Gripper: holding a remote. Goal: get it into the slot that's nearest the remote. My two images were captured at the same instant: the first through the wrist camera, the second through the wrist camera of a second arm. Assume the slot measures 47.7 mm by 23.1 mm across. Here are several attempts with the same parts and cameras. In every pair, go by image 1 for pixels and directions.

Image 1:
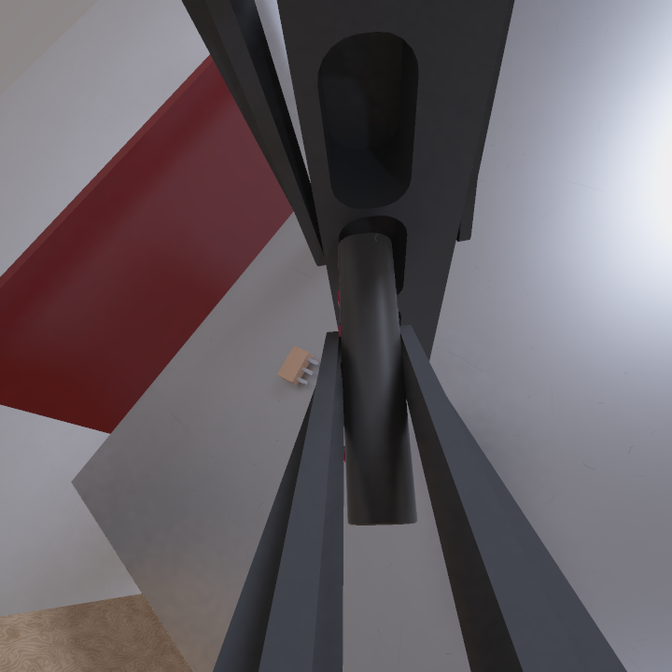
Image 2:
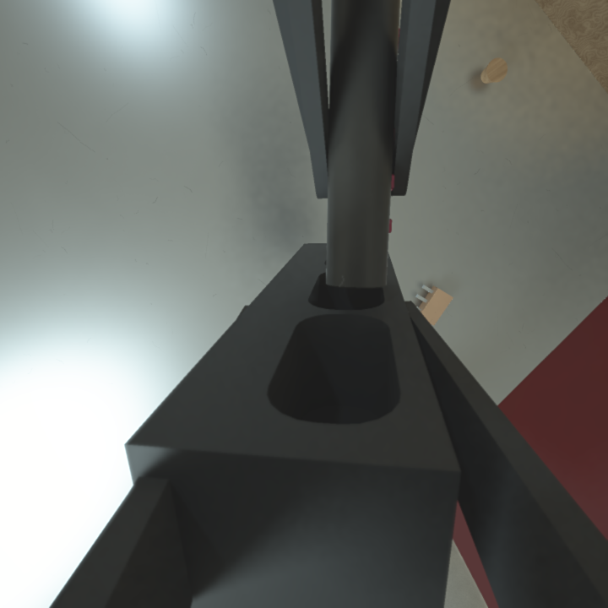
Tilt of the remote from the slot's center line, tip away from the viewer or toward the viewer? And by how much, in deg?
toward, 8.1°
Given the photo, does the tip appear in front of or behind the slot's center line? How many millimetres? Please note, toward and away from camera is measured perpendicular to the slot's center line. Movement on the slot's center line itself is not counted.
in front, 2.8 mm
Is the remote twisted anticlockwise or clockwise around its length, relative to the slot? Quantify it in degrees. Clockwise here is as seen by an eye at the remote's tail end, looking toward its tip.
0.0°
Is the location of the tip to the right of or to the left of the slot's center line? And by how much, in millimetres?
left, 2.9 mm
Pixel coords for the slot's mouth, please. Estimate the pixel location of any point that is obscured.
[373, 265]

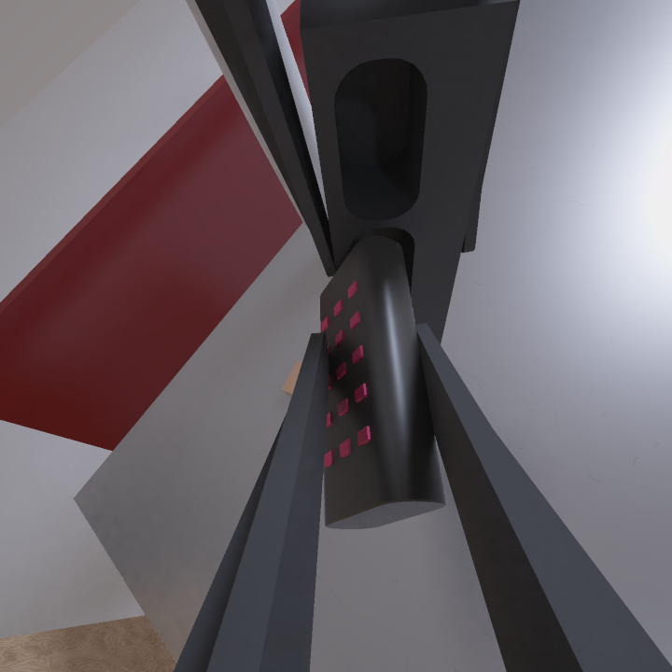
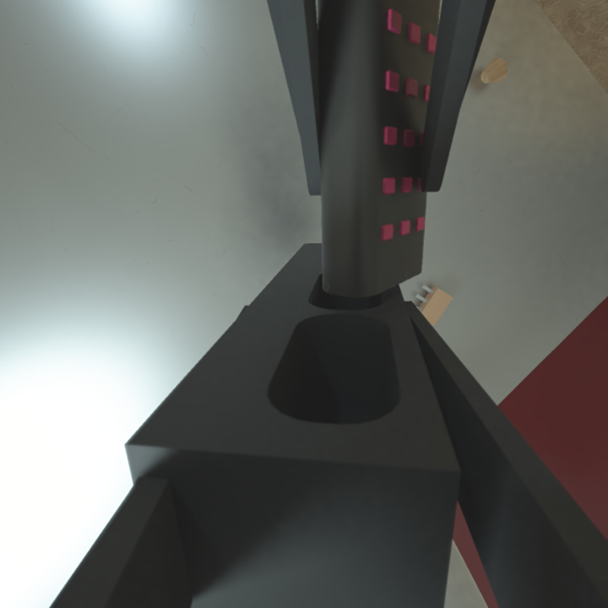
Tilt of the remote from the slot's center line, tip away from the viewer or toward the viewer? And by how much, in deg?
0.0°
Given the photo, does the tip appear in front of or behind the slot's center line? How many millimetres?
in front, 5.0 mm
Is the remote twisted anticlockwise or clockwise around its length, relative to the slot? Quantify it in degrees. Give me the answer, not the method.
clockwise, 31.6°
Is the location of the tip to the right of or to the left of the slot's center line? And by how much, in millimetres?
left, 8.8 mm
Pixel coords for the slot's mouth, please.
[382, 275]
